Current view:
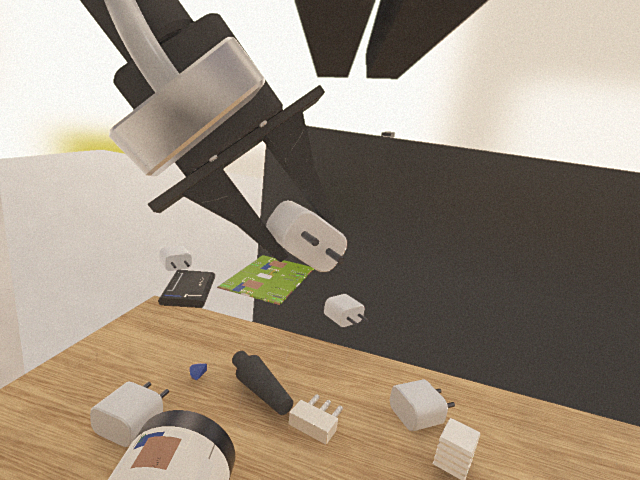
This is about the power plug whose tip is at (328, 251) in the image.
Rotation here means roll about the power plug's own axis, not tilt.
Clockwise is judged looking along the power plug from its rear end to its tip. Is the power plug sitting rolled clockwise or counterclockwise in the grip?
Clockwise
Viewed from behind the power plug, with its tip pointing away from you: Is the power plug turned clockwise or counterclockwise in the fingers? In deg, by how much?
19.3° clockwise
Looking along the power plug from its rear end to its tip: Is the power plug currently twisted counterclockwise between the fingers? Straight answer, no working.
No
